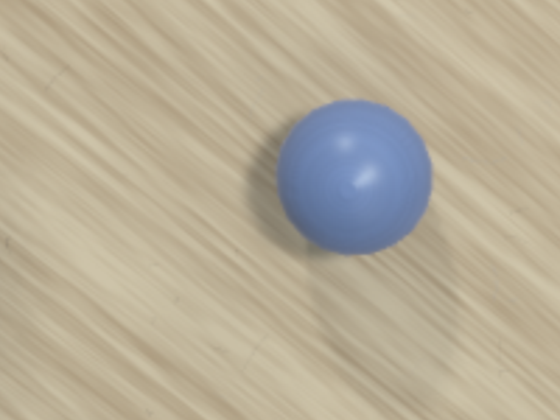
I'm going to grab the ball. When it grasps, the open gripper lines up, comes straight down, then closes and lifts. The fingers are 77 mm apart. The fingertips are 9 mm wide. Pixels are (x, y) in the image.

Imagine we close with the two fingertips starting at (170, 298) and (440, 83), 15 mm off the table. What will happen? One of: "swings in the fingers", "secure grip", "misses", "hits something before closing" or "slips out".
secure grip
